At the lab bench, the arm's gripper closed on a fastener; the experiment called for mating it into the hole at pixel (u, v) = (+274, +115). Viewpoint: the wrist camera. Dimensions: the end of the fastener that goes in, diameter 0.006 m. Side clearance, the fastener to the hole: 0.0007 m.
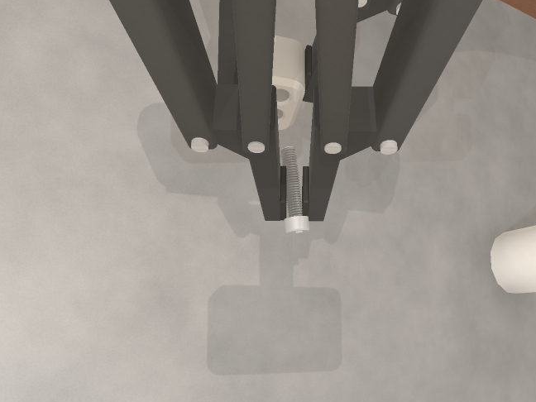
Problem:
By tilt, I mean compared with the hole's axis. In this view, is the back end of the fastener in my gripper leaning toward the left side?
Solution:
No

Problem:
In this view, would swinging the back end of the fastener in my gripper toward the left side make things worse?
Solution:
No

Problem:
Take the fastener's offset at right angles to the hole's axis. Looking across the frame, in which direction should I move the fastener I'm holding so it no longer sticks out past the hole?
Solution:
To the left.

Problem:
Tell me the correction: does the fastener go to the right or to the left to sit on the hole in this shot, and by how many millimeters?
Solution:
To the left, 6 millimeters

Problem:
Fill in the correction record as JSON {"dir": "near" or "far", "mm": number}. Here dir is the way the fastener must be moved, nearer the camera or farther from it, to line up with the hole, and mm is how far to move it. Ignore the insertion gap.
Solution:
{"dir": "far", "mm": 6}

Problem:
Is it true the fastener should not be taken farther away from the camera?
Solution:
No

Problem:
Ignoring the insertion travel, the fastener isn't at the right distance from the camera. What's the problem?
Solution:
It's too close to the camera.

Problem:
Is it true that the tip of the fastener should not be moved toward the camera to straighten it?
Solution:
Yes
